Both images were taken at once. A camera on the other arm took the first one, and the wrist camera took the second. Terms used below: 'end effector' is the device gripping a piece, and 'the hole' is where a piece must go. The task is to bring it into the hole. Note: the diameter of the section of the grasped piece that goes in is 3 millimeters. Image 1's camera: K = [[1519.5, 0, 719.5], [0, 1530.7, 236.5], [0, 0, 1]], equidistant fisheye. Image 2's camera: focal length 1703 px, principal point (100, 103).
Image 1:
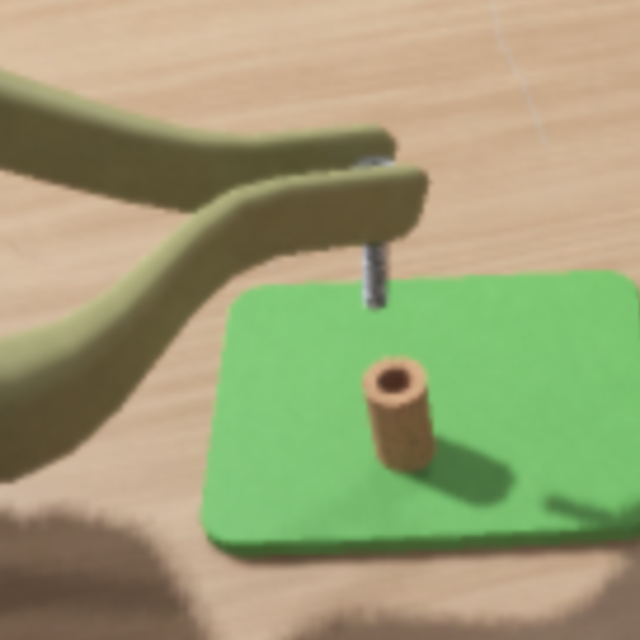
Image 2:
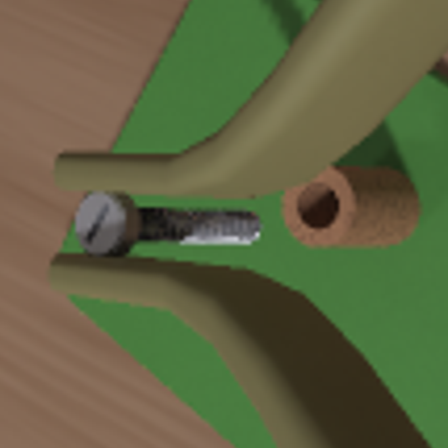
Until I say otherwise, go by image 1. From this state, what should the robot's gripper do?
Tilt the piece's rear end 6° left, pivoting on its leading end. Move the piece 1 mm right and 2 mm to the near side. Then slide it straight in.
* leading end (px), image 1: (375, 302)
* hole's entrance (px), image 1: (394, 380)
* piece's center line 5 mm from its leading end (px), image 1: (375, 271)
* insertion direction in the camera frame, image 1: [-0.05, 0.73, 0.68]
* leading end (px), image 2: (249, 226)
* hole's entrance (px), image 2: (318, 205)
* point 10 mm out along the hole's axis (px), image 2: (262, 204)
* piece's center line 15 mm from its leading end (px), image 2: (137, 224)
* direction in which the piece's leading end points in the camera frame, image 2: [0.69, 0.06, 0.72]
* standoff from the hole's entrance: 12 mm
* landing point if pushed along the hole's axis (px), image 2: (317, 226)
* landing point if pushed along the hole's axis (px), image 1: (386, 370)
